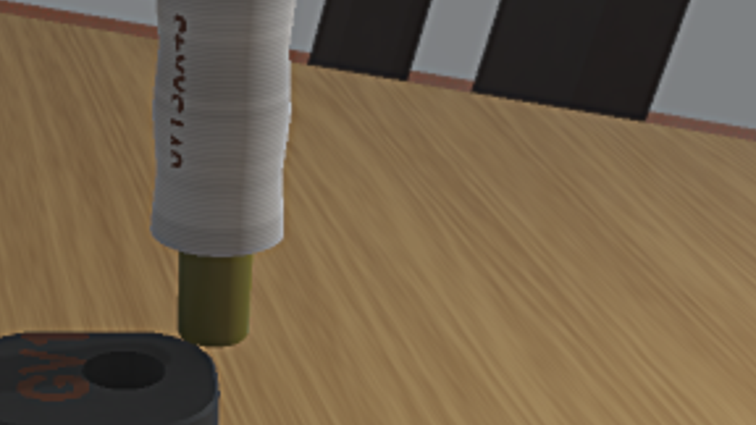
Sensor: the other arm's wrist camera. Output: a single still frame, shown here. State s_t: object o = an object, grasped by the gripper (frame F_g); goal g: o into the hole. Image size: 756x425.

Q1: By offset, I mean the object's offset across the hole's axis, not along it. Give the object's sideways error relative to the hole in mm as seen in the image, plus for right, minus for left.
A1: +7.1 mm
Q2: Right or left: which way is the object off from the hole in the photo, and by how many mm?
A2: Right, 7.1 mm
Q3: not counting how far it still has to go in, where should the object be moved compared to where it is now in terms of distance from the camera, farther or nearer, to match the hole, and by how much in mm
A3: nearer, 4.3 mm
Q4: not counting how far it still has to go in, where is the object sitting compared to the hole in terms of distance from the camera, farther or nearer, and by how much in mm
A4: farther, 4.3 mm
